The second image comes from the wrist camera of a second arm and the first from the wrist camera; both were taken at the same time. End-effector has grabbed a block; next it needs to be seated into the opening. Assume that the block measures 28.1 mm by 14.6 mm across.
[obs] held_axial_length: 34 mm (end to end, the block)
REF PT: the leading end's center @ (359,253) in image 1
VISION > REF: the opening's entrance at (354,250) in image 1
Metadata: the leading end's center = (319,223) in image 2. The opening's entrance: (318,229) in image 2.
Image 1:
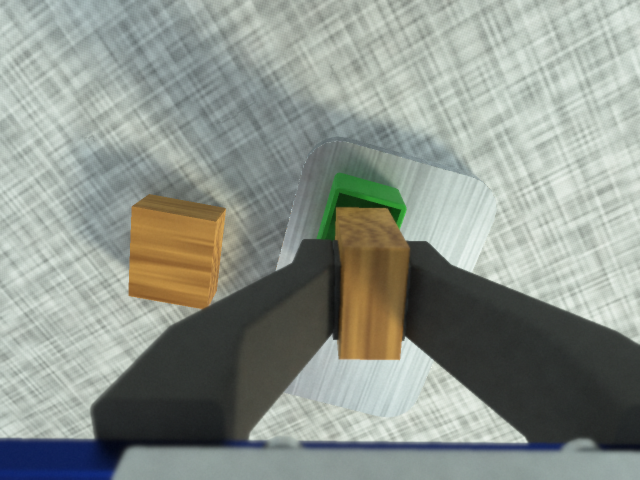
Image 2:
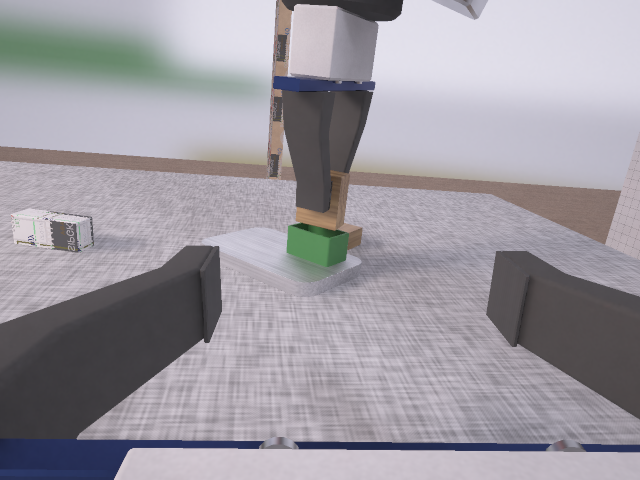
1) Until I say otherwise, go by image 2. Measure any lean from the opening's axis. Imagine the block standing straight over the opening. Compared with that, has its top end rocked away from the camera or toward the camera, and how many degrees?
Toward the camera, 3 degrees.

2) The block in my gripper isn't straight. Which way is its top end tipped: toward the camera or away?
Toward the camera.

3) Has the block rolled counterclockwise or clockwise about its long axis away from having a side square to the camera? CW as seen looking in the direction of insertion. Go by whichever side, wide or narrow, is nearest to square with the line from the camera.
clockwise

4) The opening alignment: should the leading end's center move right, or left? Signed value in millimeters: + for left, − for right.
0.3

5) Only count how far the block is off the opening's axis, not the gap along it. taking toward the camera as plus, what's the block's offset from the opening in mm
+1.5 mm

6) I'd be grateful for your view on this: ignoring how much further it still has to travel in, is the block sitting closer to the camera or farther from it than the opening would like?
closer

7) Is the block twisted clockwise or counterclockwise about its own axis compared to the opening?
counterclockwise

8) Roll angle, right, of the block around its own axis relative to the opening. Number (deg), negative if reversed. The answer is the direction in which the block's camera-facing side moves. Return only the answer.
14
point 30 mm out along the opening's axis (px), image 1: (357,296)
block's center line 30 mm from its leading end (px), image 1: (370,298)
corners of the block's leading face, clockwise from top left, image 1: (337,208), (385,209), (379,296), (334,295)
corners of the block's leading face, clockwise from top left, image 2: (296,221), (305,216), (342,225), (334,230)
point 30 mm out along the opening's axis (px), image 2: (322,184)
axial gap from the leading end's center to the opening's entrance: 4.4 mm
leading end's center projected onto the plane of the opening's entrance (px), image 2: (318,229)
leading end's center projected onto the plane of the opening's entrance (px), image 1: (358,248)

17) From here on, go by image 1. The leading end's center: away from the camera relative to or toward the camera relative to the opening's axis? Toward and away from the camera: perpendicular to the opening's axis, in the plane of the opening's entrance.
toward

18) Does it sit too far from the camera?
No.

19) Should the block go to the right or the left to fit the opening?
It should go to the left.

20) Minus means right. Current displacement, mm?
-1.4 mm
